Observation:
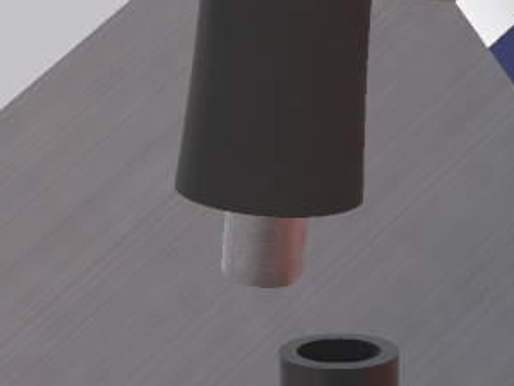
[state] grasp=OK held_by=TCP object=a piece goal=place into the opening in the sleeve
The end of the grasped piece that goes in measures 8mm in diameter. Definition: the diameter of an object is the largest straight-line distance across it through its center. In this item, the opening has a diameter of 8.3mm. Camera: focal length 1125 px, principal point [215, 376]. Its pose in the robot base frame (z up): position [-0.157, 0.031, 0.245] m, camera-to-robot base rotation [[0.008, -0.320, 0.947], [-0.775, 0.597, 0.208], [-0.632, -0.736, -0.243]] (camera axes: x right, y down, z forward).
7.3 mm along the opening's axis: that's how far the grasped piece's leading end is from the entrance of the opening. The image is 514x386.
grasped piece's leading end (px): [261, 272]
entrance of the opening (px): [338, 350]
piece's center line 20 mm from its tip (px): [279, 68]
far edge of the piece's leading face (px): [263, 258]
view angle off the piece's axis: 67.9°
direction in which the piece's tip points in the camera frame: [-0.06, 0.88, 0.46]
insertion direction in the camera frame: [0.04, 0.95, 0.31]
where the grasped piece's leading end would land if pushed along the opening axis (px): [263, 343]
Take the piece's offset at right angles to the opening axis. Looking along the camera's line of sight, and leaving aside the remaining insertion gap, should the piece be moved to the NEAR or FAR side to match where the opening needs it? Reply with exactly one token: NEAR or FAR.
NEAR
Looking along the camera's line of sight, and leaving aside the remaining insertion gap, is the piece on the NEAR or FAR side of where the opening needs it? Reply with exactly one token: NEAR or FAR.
FAR
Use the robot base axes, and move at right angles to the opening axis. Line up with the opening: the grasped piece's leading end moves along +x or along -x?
-x
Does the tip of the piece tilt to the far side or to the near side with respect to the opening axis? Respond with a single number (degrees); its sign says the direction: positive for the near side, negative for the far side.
-8.9
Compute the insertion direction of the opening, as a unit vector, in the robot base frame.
[0.00, 0.60, -0.80]
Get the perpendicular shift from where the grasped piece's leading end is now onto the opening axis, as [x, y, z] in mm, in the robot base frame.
[-3.1, -5.8, -4.4]
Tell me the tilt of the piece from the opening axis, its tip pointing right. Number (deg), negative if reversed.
-6.3
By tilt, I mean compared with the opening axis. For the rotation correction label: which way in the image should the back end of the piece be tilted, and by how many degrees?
Left, 6.3°
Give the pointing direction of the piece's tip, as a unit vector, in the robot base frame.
[0.15, 0.67, -0.72]
